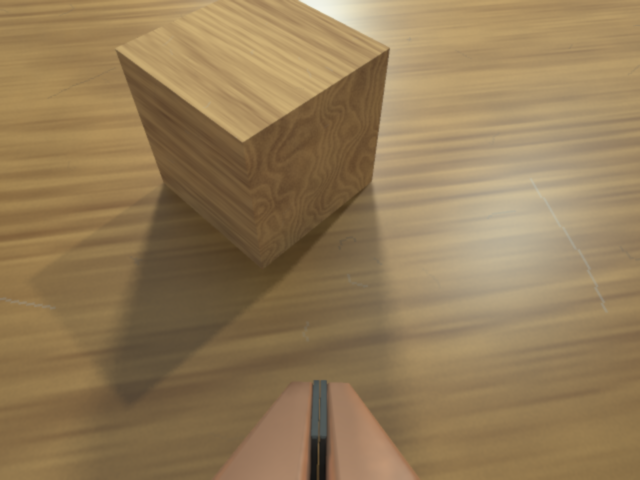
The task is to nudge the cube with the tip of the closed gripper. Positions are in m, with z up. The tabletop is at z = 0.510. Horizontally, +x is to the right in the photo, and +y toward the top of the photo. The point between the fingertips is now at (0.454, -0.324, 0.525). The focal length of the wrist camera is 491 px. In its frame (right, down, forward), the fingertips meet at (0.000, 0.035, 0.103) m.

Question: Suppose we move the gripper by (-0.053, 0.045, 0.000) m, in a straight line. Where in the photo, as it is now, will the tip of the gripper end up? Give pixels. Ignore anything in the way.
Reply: (118, 235)

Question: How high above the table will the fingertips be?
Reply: 0.015 m

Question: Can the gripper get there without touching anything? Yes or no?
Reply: Yes

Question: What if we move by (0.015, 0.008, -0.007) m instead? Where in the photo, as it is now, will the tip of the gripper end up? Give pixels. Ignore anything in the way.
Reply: (383, 383)
